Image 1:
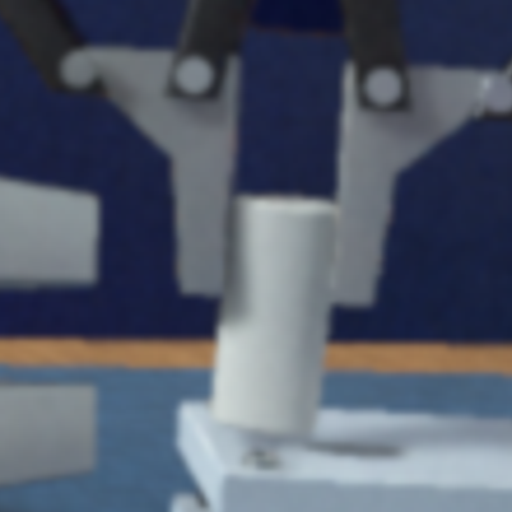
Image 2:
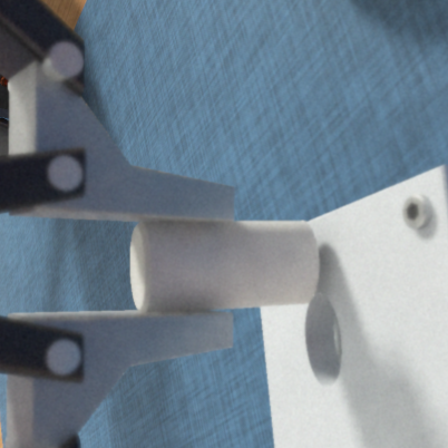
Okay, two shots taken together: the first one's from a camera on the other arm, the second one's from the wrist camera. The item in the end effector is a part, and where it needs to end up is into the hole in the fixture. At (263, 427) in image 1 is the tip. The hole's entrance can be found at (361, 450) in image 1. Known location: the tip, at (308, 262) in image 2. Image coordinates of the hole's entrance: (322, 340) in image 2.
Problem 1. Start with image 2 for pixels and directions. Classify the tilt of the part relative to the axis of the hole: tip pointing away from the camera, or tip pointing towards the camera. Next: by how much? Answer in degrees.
4° towards
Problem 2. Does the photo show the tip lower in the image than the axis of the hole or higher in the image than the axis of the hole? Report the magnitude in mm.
14 mm higher
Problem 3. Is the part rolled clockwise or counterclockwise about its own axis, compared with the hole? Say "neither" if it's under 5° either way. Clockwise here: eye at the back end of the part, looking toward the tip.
clockwise
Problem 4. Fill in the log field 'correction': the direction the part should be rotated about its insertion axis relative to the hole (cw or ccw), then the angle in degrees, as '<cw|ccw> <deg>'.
ccw 11
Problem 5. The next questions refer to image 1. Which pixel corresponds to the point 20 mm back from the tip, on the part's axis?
(278, 282)
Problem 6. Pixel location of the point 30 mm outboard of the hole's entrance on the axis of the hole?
(379, 230)
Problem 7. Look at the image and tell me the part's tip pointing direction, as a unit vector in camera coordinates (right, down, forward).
[-0.09, 0.98, 0.20]
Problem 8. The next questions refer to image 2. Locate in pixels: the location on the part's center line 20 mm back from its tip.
(202, 265)
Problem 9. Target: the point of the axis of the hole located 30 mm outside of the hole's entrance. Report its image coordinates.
(165, 350)
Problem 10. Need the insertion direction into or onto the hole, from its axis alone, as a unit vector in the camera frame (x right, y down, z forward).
[0.86, -0.01, 0.51]
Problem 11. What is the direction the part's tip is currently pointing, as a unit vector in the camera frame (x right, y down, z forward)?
[0.89, -0.03, 0.45]
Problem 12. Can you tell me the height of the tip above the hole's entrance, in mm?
2
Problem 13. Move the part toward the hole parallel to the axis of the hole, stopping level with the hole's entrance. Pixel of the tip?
(318, 262)
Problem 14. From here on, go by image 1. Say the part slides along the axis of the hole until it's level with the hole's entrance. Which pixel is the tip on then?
(262, 443)
